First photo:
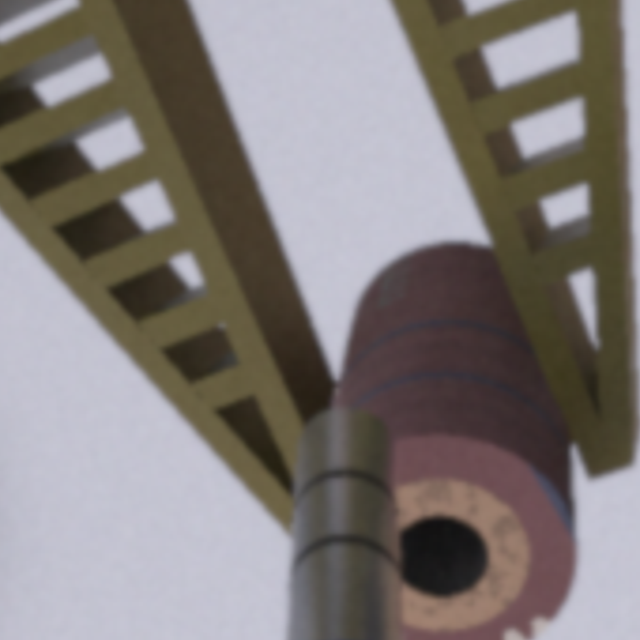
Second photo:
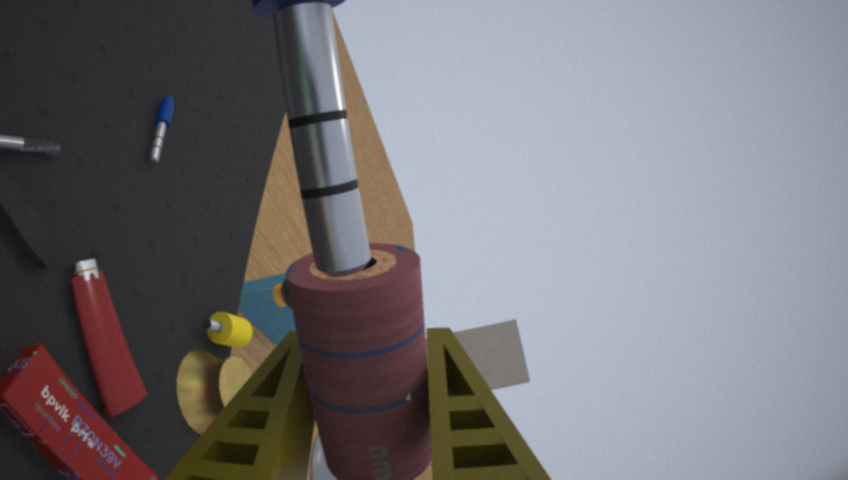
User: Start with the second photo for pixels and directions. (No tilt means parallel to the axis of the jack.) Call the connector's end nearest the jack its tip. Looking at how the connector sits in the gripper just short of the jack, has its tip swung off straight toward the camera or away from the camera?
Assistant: Its tip has swung 3° toward the camera.
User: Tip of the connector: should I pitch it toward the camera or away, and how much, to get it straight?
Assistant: Away, 3°
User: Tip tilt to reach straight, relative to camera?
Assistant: 3° away from the camera.
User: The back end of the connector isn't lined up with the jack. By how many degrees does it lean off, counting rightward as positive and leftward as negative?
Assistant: -4°
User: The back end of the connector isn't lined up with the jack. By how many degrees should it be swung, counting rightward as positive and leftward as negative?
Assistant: +4°
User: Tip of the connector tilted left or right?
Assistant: Right
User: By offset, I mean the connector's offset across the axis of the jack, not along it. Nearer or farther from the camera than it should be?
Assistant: nearer
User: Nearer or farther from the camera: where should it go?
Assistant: farther
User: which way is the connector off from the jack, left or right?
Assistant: left
